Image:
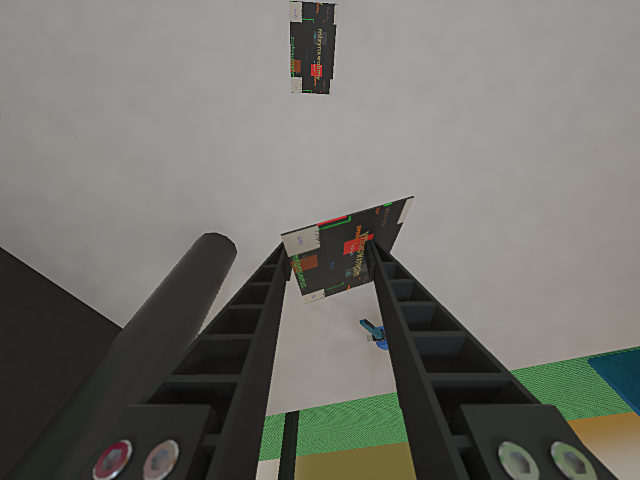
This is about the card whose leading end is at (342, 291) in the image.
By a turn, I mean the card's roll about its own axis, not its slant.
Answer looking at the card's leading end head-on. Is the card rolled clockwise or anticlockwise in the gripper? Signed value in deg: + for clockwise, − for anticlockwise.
18
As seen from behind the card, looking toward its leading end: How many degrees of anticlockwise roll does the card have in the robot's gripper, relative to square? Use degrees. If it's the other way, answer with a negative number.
18
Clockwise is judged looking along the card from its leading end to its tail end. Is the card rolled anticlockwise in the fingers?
no
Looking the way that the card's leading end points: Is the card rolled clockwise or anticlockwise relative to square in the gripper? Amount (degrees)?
anticlockwise, 18°
